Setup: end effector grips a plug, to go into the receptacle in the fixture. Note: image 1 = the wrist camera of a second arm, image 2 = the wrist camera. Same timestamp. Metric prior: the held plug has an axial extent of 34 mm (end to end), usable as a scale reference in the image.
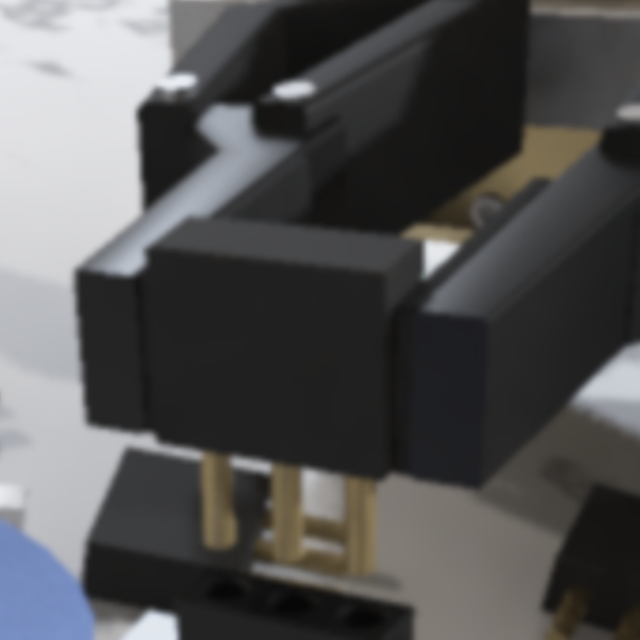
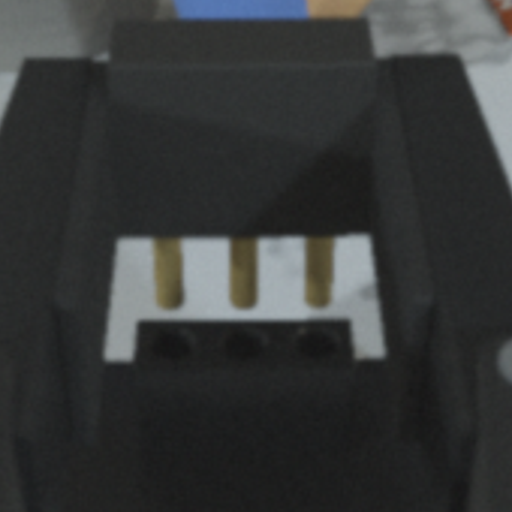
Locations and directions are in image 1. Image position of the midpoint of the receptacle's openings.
(292, 601)
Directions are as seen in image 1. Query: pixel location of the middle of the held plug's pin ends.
(288, 554)
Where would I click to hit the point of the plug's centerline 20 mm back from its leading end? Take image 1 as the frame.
(284, 376)
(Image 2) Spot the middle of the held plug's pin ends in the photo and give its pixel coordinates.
(244, 301)
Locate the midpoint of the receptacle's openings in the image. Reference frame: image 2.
(244, 342)
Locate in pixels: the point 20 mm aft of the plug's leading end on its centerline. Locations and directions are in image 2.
(242, 155)
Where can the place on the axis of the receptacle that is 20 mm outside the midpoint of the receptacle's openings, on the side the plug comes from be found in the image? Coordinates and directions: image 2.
(242, 205)
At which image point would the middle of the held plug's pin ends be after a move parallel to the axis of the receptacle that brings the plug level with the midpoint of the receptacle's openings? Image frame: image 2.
(244, 339)
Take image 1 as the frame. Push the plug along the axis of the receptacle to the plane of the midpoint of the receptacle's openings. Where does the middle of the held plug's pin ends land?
(289, 604)
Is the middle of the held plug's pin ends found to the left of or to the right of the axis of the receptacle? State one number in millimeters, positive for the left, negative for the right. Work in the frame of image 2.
-0.1
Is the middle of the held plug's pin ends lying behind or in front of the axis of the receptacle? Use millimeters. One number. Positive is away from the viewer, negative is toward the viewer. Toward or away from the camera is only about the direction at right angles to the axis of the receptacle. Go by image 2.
0.6
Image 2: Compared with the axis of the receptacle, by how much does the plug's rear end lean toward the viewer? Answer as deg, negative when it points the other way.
0.0
